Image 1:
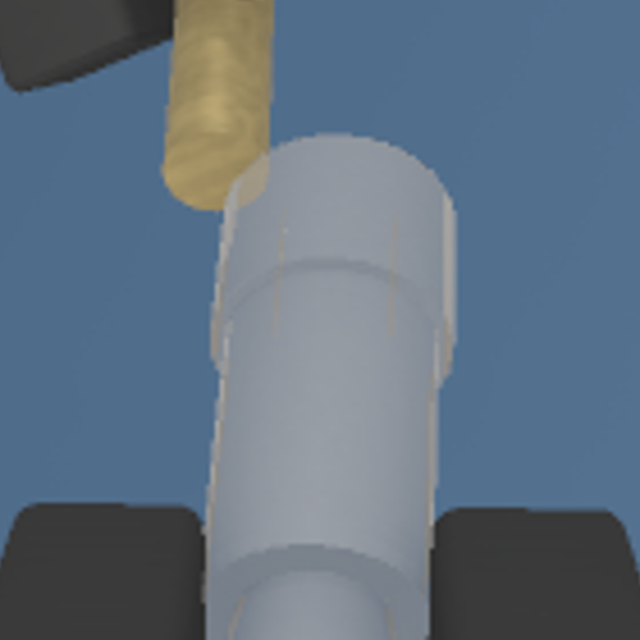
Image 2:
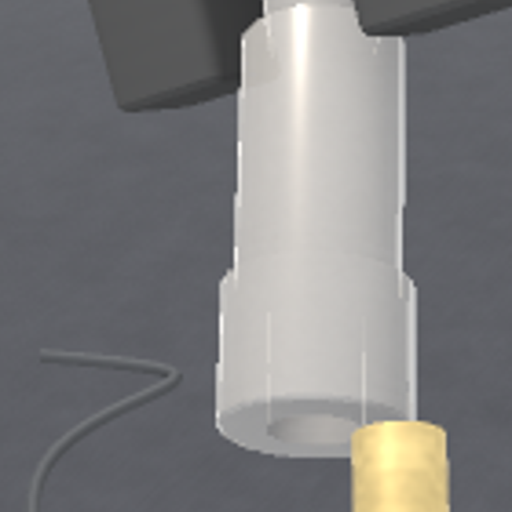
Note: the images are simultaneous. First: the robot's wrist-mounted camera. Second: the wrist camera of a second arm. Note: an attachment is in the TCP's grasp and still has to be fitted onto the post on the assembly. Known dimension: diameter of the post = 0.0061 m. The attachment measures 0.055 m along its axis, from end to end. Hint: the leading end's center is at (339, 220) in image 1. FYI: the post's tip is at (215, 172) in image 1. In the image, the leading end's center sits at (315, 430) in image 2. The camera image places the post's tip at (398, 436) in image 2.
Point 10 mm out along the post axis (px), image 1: (208, 293)
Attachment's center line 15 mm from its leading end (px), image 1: (327, 411)
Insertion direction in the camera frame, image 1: [0.03, -0.73, 0.68]
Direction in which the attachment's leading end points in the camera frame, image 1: [0.08, -0.73, 0.68]
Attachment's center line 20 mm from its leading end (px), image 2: (320, 160)
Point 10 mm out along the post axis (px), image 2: (394, 294)
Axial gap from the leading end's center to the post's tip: 2.3 mm
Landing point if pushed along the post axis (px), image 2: (315, 462)
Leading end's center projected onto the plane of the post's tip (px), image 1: (339, 193)
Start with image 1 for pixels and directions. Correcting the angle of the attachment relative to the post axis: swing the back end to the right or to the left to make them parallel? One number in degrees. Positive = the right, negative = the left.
2
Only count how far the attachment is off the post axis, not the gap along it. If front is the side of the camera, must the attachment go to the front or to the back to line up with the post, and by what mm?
To the front, 1.4 mm.
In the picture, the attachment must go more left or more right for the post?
More left
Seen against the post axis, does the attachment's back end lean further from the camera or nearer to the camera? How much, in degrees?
0 deg
